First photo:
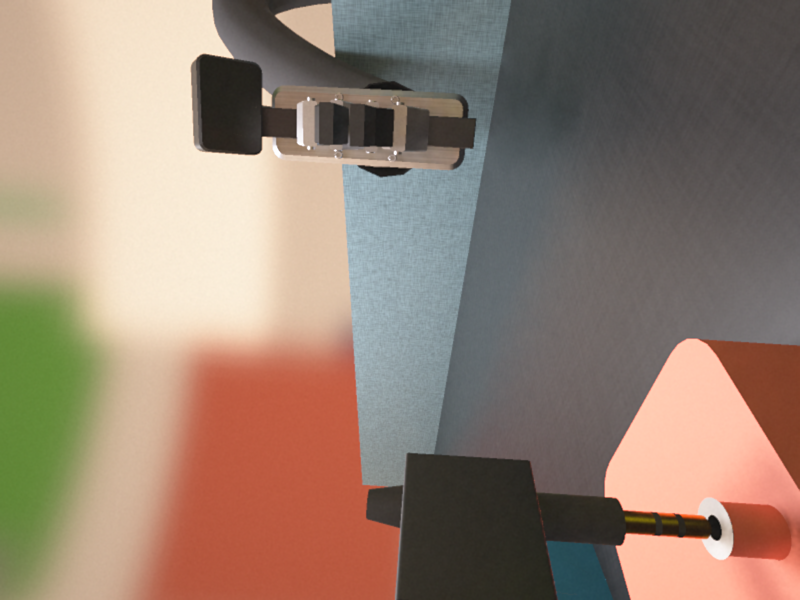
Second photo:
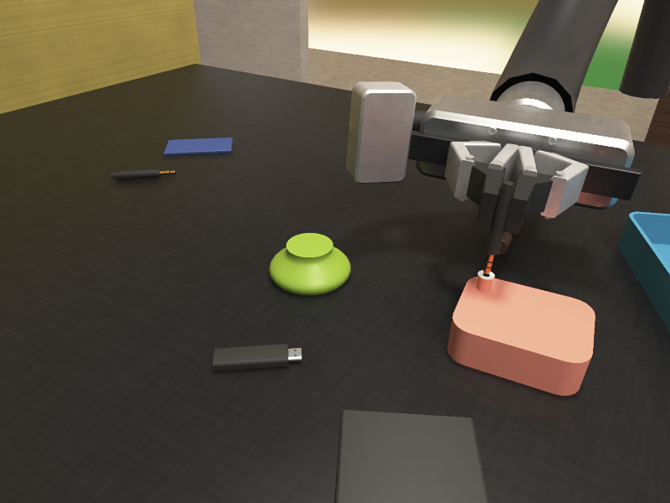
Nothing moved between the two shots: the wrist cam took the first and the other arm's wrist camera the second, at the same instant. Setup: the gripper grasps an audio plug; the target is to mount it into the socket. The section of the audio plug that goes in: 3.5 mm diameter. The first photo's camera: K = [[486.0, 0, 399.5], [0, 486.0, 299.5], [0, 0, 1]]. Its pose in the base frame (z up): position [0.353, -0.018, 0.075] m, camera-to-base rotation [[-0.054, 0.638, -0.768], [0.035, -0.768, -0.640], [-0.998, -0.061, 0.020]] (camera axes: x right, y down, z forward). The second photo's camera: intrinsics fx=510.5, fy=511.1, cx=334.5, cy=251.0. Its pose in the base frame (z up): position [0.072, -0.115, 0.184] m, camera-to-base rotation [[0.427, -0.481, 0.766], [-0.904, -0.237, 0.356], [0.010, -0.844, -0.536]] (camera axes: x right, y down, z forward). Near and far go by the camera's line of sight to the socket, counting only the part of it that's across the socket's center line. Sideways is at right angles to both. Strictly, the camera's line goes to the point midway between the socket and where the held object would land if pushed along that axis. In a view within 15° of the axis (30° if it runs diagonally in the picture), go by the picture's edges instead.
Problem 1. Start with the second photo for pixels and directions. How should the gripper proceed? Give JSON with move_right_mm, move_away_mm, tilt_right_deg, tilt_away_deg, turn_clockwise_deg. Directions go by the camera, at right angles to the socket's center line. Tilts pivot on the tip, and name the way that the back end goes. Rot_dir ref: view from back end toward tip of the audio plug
{"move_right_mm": 0.1, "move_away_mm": -0.1, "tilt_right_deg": -2, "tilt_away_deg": 1, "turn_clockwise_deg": 0}
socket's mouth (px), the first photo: (714, 527)
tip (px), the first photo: (707, 527)
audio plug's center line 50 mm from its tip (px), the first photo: (392, 505)
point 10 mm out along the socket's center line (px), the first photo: (651, 523)
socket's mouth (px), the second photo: (486, 274)
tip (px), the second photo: (486, 272)
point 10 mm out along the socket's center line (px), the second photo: (489, 259)
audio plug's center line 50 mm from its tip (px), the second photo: (506, 190)
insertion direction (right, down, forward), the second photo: [-0.01, 0.84, 0.54]
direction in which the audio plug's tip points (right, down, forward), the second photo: [-0.03, 0.83, 0.56]
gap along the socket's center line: 1.2 mm
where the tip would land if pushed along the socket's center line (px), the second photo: (486, 274)
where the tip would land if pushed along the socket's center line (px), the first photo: (715, 528)
